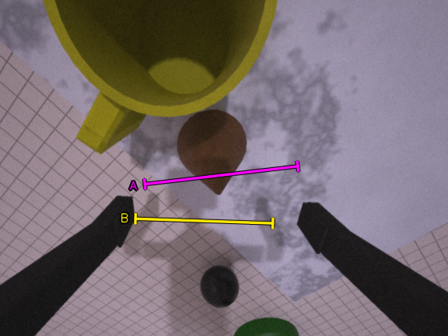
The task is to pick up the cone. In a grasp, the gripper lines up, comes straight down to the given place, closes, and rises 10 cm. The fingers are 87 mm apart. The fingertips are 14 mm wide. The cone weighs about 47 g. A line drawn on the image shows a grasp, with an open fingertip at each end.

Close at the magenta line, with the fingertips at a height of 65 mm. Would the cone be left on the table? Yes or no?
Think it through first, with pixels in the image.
Open fingertips: (144, 184) and (297, 166)
Way in: clear.
The fingers overlap it by 20 mm from their tips.
Width at the pads: 15 mm
Once gripped, the pads press on it about 20° from head-on.
Weight: about 47 g
Center of mass: (212, 154), 0 mm horizontally from the middle of where it's gripped
The pads can hold that.
Answer: No
